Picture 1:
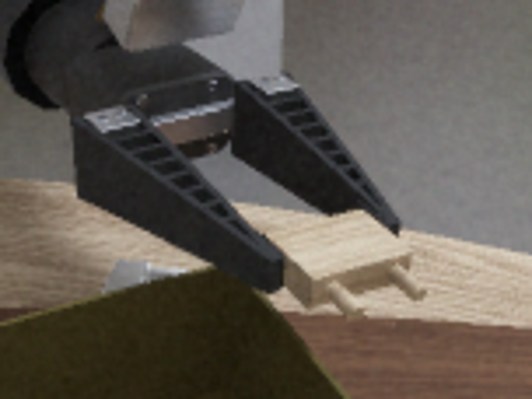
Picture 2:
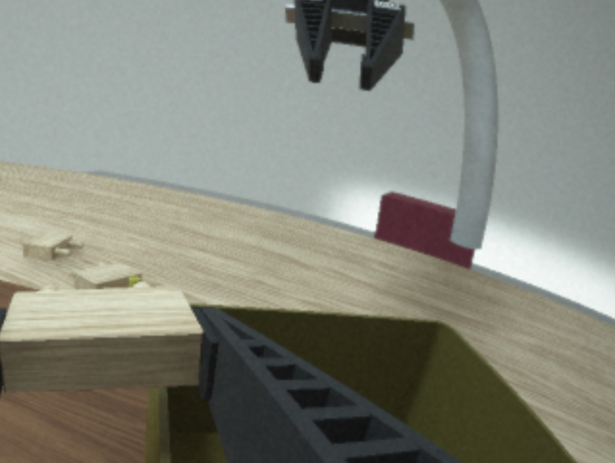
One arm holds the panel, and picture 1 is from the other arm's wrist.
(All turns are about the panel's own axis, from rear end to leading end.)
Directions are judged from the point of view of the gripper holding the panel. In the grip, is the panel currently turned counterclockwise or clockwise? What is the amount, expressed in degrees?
3° counterclockwise

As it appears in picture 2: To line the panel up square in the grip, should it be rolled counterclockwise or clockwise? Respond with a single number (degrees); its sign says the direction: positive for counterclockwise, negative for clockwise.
-3

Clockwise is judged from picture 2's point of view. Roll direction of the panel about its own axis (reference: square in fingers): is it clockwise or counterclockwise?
Counterclockwise
